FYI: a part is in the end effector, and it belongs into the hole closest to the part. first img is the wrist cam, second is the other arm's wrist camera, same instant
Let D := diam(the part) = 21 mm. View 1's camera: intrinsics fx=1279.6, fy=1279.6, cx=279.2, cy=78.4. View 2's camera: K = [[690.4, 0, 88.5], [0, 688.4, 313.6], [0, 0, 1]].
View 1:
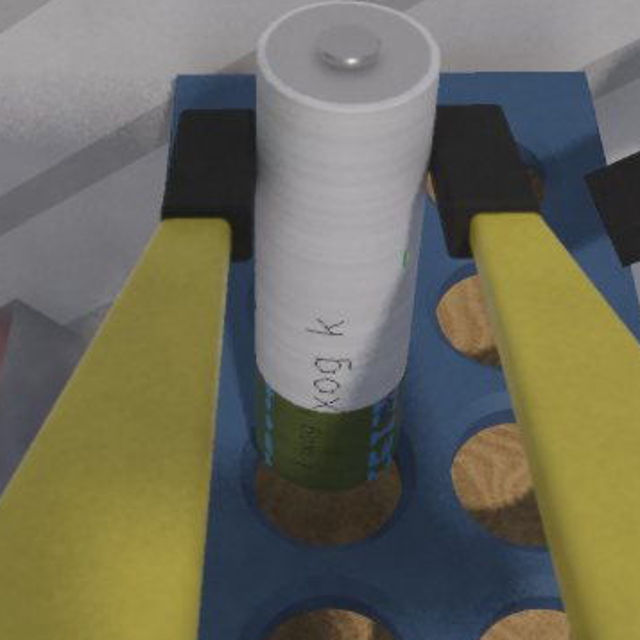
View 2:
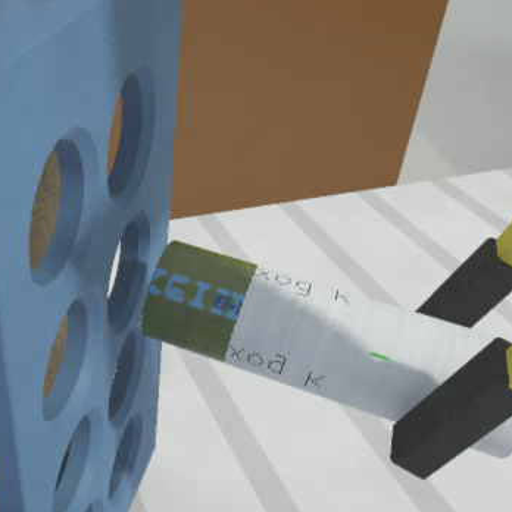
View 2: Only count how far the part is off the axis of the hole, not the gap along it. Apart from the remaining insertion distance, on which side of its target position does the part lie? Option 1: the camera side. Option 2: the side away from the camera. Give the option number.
2
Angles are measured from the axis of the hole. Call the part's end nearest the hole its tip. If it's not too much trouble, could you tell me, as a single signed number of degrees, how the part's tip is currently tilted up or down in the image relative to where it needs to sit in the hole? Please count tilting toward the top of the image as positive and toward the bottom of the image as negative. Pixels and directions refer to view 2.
+6°
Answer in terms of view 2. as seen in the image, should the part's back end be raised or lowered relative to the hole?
it should be raised.
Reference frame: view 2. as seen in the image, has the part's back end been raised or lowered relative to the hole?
it's been lowered.
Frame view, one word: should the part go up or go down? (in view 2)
up
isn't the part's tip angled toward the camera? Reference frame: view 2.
yes
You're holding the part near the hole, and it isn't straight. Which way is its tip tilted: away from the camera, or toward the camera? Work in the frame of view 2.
toward
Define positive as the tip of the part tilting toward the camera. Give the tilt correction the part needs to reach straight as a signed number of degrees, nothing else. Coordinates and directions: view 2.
-2
